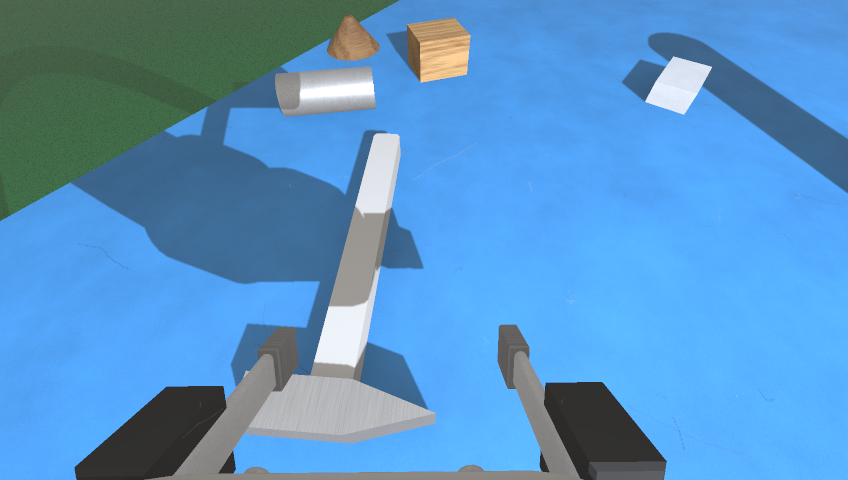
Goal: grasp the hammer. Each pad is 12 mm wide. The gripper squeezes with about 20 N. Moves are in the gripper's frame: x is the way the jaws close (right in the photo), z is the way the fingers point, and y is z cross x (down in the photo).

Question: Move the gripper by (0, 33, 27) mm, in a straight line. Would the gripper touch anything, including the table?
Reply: Yes.

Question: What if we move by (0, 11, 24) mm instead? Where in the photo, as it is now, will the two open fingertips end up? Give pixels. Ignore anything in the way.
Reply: (319, 340) and (485, 339)

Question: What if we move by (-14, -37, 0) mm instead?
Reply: (245, 247) and (458, 244)

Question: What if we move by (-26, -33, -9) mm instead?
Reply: (197, 265) and (425, 263)

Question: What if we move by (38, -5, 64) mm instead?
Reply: (409, 275) and (545, 273)

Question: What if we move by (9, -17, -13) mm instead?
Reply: (307, 317) and (536, 314)

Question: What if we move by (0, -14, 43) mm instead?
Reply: (326, 272) and (480, 271)
